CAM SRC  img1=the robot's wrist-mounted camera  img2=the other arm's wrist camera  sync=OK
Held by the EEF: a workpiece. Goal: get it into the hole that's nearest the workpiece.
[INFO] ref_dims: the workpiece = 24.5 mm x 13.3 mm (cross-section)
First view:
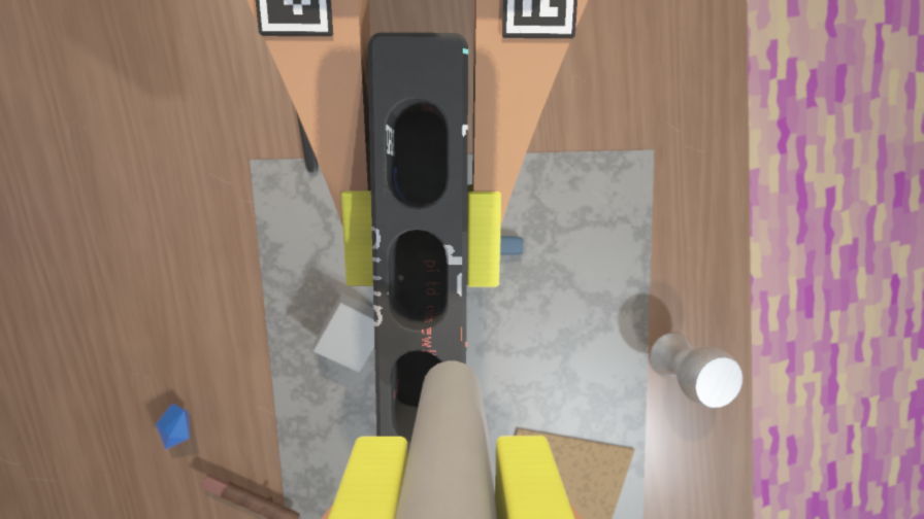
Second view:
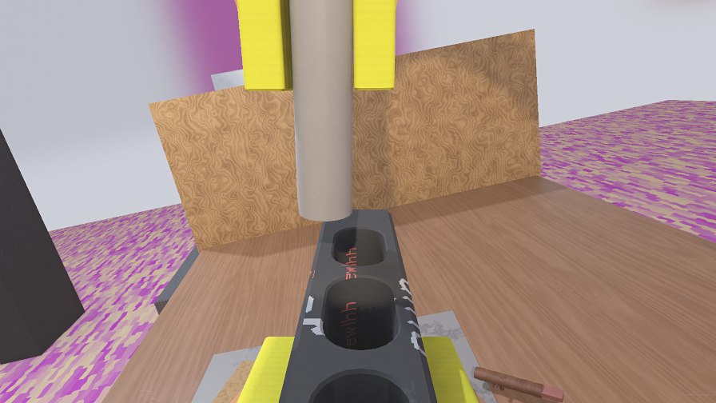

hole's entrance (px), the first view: (418, 398)
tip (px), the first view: (455, 411)
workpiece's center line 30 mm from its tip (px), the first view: (453, 485)
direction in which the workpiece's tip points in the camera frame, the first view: [0.00, -0.12, 0.99]
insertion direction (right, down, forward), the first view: [-0.01, -0.16, 0.99]
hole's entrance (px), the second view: (359, 244)
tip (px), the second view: (323, 203)
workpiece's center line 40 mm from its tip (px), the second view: (320, 40)
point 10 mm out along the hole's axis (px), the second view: (359, 210)
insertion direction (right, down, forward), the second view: [0.00, 0.95, 0.30]
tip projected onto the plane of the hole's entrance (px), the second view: (324, 248)
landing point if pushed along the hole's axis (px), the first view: (455, 388)

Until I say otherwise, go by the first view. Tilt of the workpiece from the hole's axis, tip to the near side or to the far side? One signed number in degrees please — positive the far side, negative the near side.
1.7

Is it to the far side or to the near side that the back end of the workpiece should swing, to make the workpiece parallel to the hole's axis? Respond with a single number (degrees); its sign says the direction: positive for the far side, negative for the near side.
1.7

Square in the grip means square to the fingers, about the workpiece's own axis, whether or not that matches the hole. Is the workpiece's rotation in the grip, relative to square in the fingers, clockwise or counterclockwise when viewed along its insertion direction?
Counterclockwise

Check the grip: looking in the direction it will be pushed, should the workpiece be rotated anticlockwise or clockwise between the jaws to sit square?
It should be rotated clockwise between the jaws.

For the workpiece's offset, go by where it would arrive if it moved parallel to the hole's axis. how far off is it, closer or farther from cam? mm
closer, 3.7 mm

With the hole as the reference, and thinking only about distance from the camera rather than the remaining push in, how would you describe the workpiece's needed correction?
Further from the camera

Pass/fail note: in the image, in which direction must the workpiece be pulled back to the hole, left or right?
Left

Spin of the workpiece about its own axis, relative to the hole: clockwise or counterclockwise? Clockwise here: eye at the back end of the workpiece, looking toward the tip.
counterclockwise

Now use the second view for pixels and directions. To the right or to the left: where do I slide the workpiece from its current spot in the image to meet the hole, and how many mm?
To the right, 9.8 mm

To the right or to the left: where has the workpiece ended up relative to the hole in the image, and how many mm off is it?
To the left, 9.8 mm
